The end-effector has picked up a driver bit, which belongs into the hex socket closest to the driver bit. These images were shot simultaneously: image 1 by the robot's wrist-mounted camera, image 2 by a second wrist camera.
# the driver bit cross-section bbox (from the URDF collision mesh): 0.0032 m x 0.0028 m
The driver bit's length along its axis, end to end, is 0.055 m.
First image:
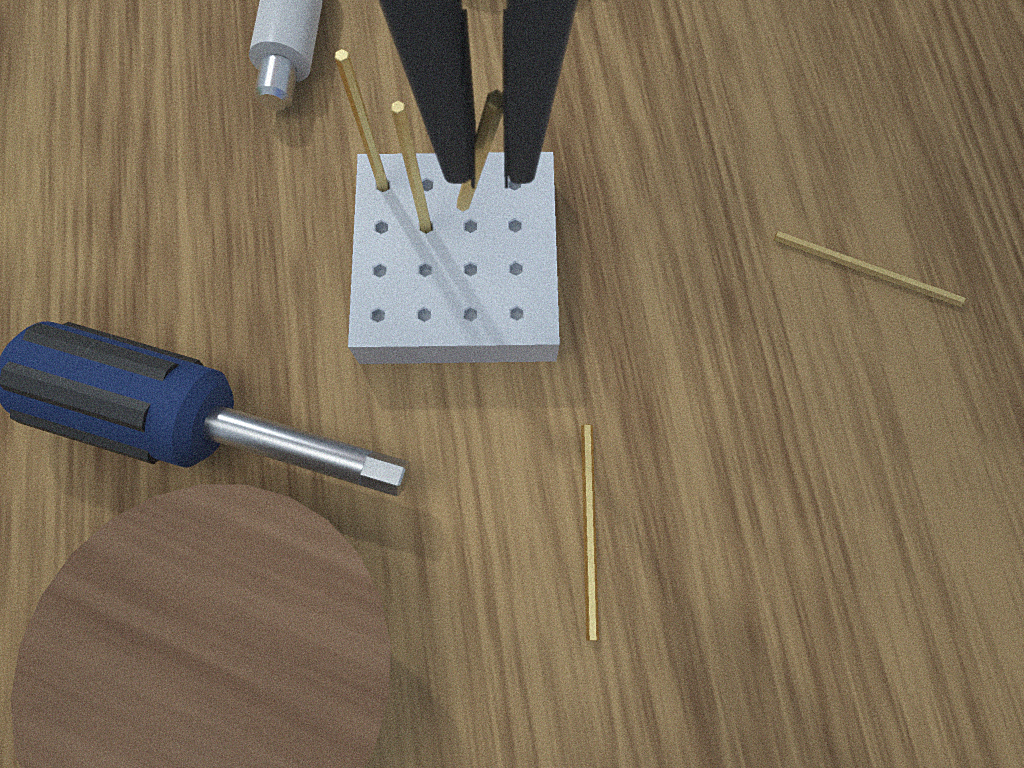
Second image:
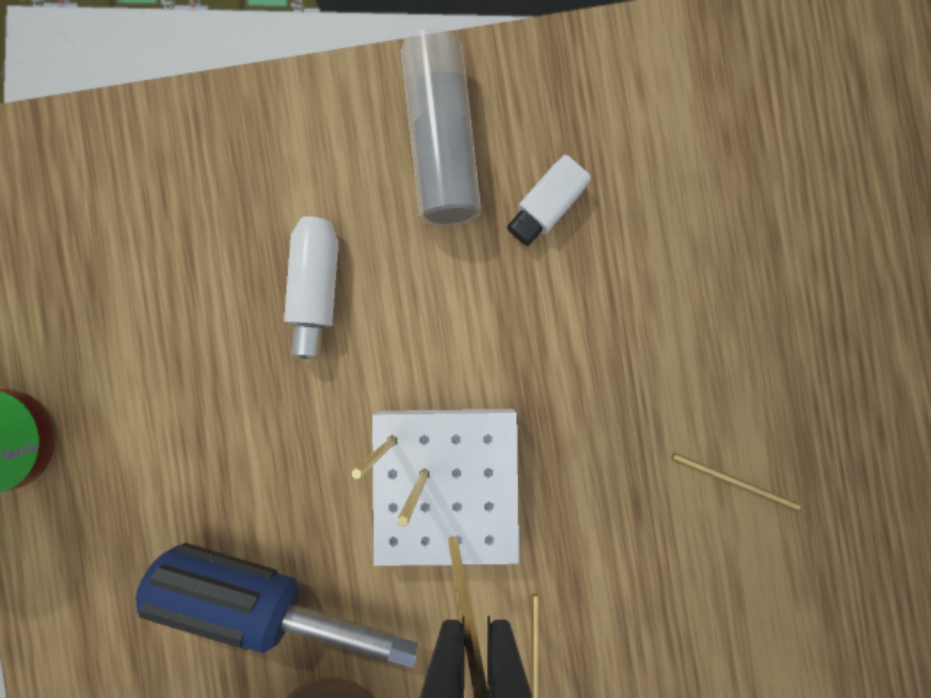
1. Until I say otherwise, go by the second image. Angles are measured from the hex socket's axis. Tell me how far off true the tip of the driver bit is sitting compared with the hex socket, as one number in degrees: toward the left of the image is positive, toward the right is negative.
11°
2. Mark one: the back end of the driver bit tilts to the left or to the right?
right
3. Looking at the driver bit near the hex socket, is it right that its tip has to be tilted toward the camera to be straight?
No
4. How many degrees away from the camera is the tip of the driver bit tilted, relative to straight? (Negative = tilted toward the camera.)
-12°
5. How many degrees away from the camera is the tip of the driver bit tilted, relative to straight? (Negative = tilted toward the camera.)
-12°
